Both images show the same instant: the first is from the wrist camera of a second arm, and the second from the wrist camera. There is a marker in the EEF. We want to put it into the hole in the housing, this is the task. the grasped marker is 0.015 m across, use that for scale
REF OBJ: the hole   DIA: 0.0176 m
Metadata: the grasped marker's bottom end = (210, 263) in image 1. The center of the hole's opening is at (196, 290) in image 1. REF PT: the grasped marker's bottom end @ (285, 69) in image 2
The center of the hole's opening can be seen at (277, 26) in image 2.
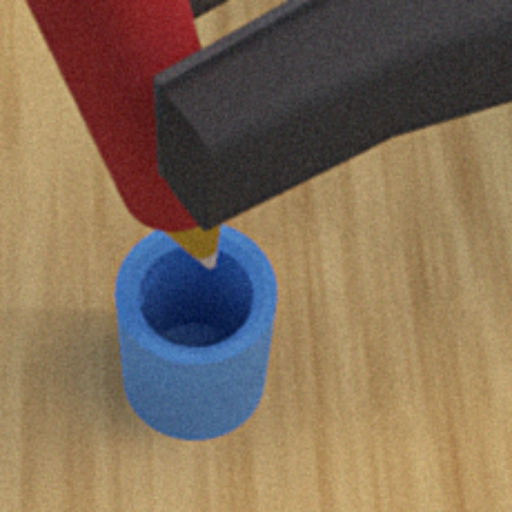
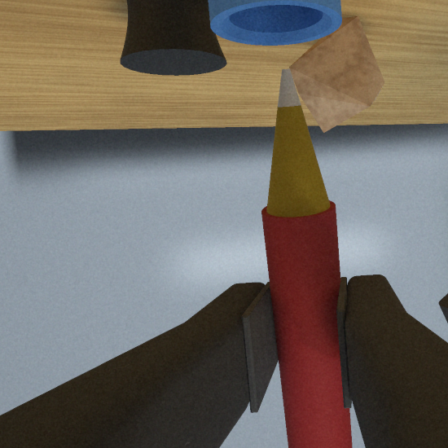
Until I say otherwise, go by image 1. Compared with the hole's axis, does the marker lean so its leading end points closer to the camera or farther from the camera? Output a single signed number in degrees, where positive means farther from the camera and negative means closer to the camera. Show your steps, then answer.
If it were straight, the marker would be seen about 30° from end-on
It's seen about 25° from end-on
Its rear end leans 30 - 25 = 5° closer to the camera, so its leading end points farther from the camera
So: 5
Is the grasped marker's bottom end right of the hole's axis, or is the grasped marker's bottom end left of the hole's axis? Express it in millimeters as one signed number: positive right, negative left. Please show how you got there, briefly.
Leading end at (210, 263), hole at (196, 290)
Gap along the axis ≈ 8.5 mm
Pushed straight in, it lands at (209, 291)
Its miss has a component of 13.0 px right
Scale that way ≈ 6.61 px/mm
Offset = 13.0 / 6.61 = 2.0 mm
So: 2.0
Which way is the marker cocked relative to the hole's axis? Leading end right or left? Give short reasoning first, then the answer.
Leading end at (210, 263)
50 mm back along its center line: (140, 81)
If it were straight, that would be at (219, 38)
The difference has a component of 77.5 px left
At about 9.06 px/mm, that's 77.5 / 9.06 = 8.6 mm
Its rear end leans asin(8.6 / 50) = 10° that way, so its leading end points right
So: Right
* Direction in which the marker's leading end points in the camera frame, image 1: [0.22, 0.29, 0.93]
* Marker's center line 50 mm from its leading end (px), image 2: (308, 310)
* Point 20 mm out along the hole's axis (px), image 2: (286, 132)
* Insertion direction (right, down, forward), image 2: [-0.08, -1.00, -0.06]
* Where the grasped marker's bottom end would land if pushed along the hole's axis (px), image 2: (282, 22)
